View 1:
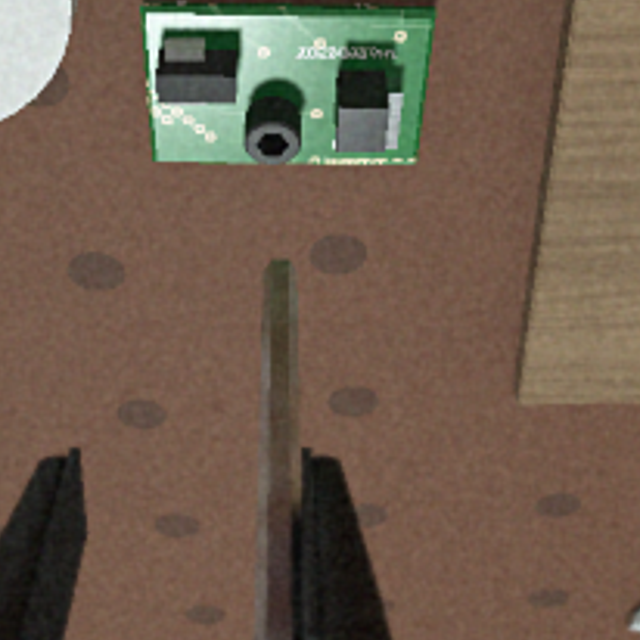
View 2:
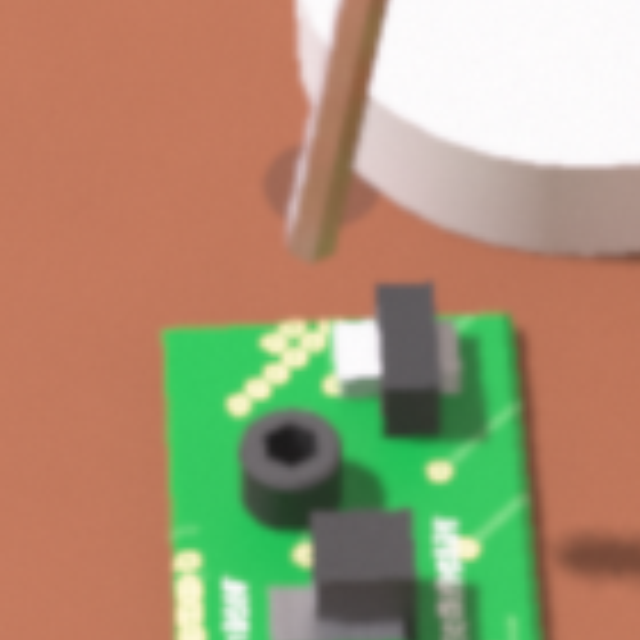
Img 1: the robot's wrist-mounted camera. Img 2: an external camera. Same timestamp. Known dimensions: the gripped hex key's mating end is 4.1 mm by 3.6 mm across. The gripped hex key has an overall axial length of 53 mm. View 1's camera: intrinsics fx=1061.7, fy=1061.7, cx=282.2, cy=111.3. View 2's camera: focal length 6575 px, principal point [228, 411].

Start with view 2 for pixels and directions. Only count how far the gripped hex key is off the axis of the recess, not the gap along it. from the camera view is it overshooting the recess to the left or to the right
to the right

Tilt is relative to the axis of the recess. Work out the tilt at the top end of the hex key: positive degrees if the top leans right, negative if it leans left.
+9°

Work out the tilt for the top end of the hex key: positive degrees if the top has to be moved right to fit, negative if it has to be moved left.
-9°

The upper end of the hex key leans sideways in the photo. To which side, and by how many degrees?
Right, 9°

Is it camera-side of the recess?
Yes.

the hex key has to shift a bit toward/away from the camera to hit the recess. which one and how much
away, 1 mm
